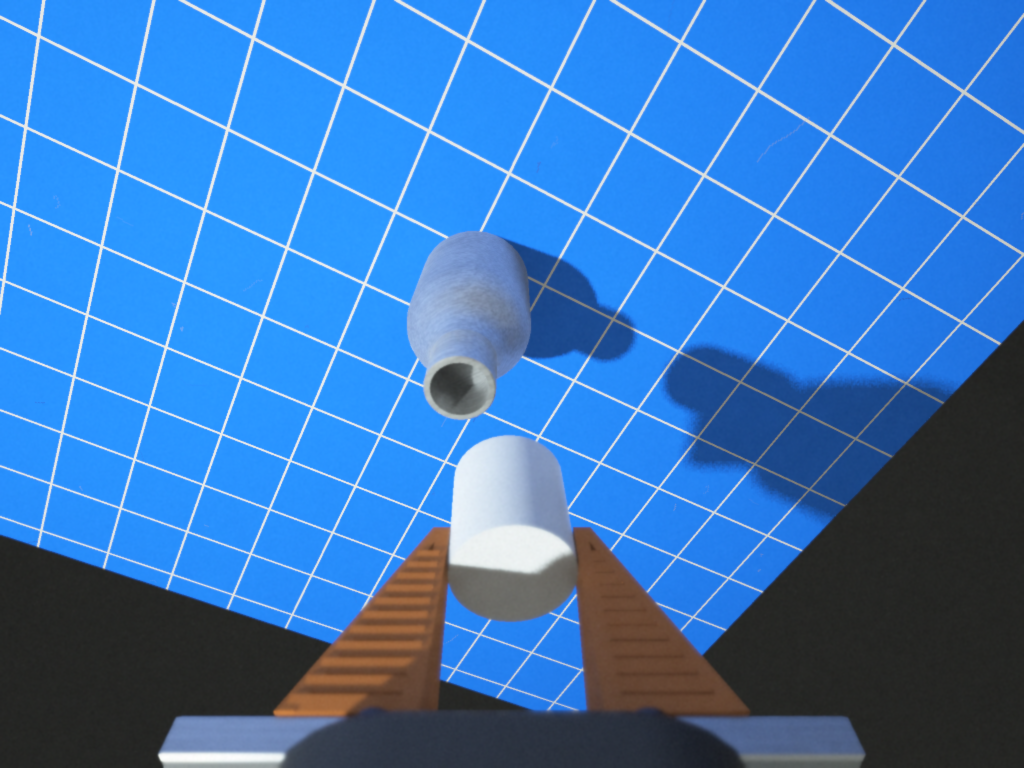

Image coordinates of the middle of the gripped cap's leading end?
[508, 479]
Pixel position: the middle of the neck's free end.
[459, 389]
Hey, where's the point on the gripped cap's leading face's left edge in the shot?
[454, 477]
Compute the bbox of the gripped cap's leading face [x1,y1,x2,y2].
[454, 434, 561, 521]
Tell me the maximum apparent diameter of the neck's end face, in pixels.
73
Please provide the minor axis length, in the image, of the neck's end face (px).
63
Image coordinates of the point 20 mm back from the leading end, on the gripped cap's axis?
[511, 539]
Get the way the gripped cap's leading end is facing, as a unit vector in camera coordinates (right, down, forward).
[-0.04, -0.48, 0.88]
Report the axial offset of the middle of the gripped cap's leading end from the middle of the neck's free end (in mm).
29.9
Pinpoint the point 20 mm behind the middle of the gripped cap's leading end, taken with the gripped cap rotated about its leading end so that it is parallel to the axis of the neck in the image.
[507, 539]
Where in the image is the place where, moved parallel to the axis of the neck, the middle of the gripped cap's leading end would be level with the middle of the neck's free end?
[508, 413]
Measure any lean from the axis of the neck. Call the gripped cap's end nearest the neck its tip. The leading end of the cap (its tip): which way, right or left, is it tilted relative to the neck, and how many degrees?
Left, 2°
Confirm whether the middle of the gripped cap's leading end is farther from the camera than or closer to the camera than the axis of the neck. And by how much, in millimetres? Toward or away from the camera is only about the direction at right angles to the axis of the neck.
6.3 mm farther
